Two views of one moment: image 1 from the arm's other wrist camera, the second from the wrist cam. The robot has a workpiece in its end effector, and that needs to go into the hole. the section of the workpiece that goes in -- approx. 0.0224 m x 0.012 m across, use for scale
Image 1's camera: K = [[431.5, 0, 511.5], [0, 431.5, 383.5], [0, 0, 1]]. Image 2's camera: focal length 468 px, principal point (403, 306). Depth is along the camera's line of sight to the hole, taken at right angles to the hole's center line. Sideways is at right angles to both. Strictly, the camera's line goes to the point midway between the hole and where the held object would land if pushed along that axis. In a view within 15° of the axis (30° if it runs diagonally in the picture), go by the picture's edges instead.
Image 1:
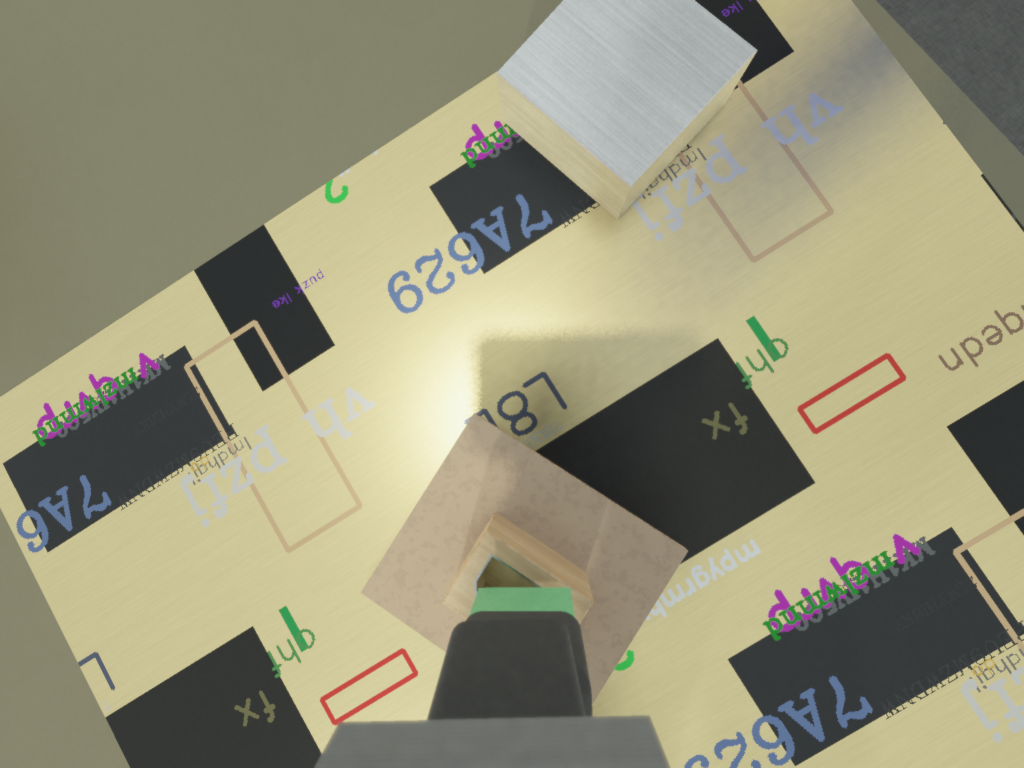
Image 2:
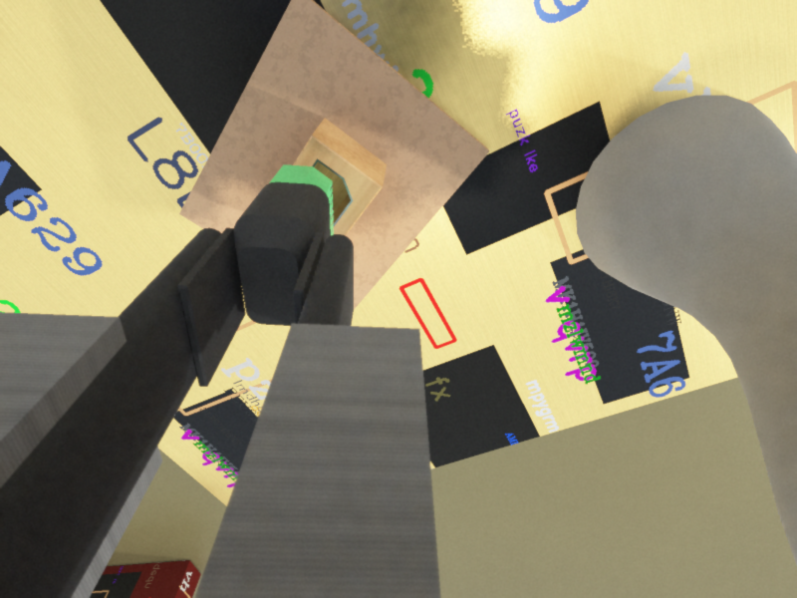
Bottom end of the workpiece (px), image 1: (525, 612)
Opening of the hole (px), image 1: (516, 602)
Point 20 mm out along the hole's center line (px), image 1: (511, 645)
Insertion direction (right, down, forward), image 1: [0.07, 0.05, 1.00]
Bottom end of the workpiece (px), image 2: (310, 208)
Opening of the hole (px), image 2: (315, 208)
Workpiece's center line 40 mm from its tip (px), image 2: (271, 287)
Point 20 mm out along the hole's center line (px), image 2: (300, 240)
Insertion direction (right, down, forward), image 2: [0.02, -0.55, 0.83]
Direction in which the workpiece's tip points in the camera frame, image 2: [0.02, -0.55, 0.83]
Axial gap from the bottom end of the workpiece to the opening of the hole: 5.7 mm
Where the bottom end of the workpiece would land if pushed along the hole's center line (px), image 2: (314, 200)
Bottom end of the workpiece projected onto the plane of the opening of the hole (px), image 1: (526, 601)

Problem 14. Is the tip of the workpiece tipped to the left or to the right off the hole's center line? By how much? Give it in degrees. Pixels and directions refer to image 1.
0°

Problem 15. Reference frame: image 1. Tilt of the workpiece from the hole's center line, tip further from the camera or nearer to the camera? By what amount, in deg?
0°

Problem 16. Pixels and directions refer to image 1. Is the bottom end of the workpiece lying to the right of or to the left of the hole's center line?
Right

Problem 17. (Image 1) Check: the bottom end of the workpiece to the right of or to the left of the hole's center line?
Right

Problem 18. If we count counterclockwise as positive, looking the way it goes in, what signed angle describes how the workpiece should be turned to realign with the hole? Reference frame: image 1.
-34°

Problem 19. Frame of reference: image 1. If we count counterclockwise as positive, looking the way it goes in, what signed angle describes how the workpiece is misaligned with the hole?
34°

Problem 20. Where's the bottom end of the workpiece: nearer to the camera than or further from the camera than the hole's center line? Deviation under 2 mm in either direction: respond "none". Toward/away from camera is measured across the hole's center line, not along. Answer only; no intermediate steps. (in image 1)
none

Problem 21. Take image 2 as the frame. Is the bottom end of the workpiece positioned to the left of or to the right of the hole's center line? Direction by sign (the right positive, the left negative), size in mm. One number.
-1.3
